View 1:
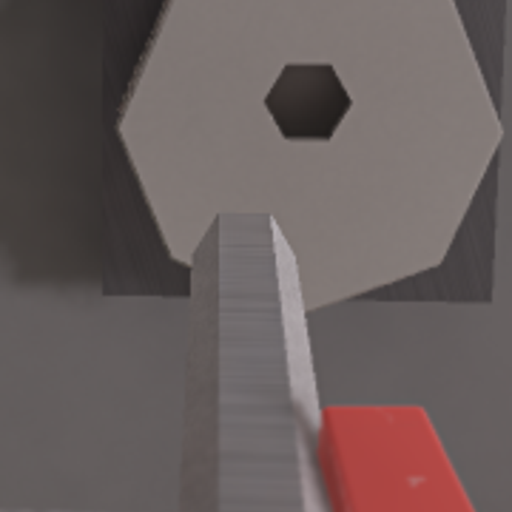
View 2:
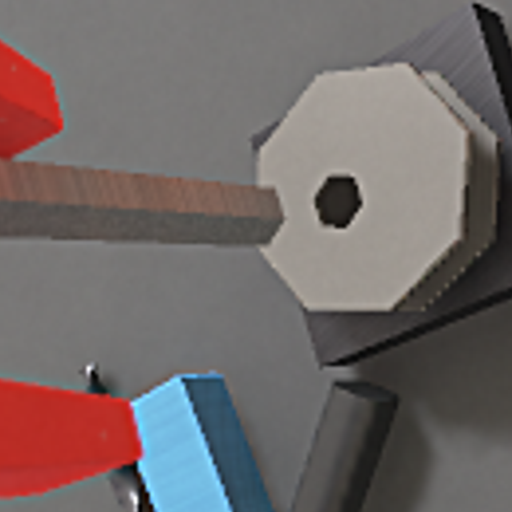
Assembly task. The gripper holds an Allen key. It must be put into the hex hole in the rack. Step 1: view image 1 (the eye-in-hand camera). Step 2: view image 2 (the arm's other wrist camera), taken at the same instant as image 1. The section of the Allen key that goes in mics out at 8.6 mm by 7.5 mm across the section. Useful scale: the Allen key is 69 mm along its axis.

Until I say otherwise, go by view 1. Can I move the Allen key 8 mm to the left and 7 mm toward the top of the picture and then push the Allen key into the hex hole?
No. That move goes the wrong way. Move the Allen key 8 mm to the right and 7 mm toward the top of the picture. Then guide it straight in.
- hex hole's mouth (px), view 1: (307, 102)
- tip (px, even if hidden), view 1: (243, 254)
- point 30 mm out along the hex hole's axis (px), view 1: (331, 165)
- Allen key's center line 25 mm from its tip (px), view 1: (248, 348)
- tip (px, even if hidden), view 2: (259, 216)
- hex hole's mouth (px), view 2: (337, 201)
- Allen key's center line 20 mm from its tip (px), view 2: (169, 209)
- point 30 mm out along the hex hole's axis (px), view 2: (230, 187)
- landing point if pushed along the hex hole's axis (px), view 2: (387, 229)
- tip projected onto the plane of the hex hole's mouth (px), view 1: (231, 163)
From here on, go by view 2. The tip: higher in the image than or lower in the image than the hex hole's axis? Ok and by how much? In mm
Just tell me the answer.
3 mm lower
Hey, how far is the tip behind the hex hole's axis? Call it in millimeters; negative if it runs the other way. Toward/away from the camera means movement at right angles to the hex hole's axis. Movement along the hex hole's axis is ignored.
-10
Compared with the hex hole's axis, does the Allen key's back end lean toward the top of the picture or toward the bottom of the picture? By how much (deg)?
0.9° down
